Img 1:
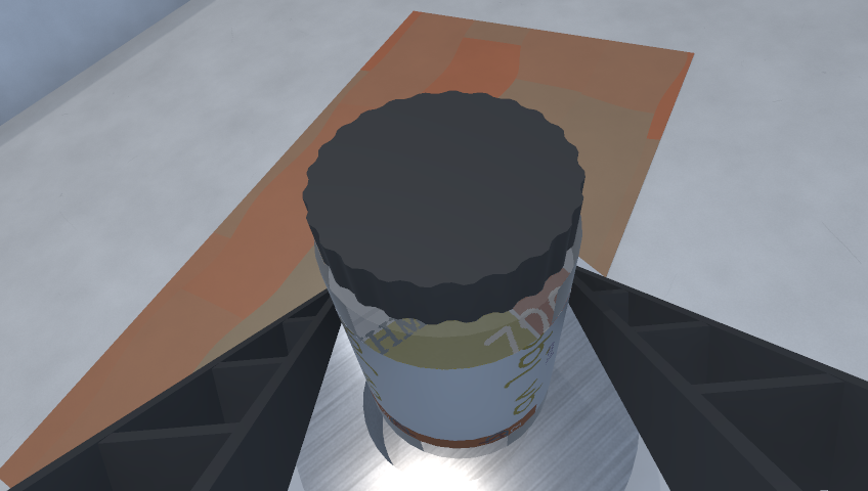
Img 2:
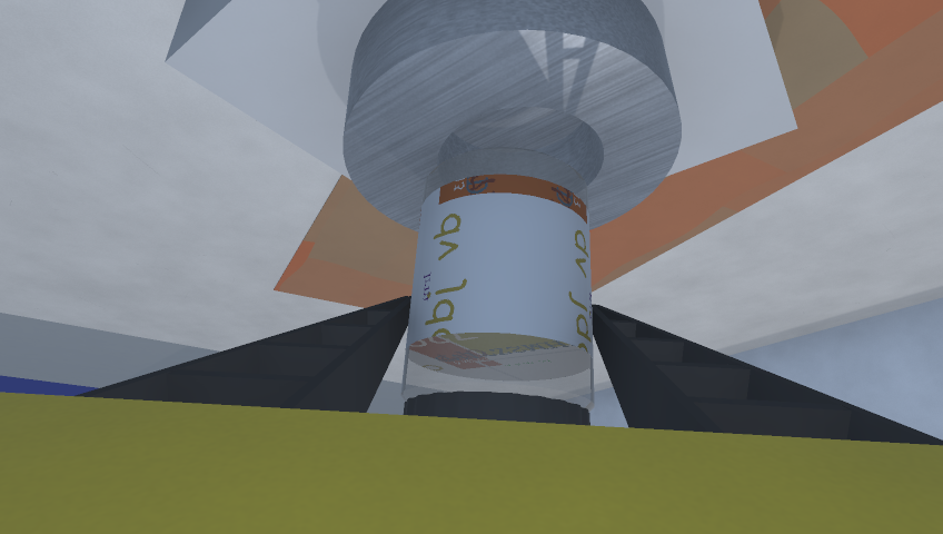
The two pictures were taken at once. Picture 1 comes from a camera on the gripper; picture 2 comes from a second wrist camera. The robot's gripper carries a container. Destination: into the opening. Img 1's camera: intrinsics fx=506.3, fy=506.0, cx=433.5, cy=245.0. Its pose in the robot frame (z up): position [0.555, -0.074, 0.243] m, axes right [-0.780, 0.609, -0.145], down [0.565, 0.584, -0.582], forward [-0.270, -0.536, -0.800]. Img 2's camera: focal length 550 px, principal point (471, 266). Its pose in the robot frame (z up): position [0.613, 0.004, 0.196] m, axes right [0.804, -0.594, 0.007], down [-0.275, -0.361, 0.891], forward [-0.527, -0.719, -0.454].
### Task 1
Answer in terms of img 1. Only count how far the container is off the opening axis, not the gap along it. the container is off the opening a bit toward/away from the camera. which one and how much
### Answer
away, 2.0 mm
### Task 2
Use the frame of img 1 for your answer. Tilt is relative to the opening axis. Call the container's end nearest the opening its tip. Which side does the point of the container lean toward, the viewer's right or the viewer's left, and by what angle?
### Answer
The viewer's left, 4.5°
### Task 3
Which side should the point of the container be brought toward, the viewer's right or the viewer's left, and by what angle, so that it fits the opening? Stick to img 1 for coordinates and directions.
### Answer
The viewer's right, 4.5°
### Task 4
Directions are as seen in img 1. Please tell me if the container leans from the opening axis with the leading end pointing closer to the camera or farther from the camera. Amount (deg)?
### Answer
2.2 degrees closer
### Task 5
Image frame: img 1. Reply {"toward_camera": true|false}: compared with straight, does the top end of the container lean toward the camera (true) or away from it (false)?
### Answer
{"toward_camera": false}
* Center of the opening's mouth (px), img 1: (447, 390)
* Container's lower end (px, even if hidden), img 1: (459, 369)
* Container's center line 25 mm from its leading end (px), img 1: (456, 332)
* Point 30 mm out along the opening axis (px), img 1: (434, 354)
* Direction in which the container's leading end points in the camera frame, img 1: [0.08, 0.63, 0.77]
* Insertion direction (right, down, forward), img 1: [0.15, 0.58, 0.80]
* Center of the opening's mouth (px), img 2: (519, 165)
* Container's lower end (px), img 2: (505, 192)
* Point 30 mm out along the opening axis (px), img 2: (523, 238)
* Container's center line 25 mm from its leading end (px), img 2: (502, 256)
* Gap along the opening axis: 9.4 mm
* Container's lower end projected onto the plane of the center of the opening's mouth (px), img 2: (504, 171)
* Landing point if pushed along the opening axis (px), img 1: (462, 380)
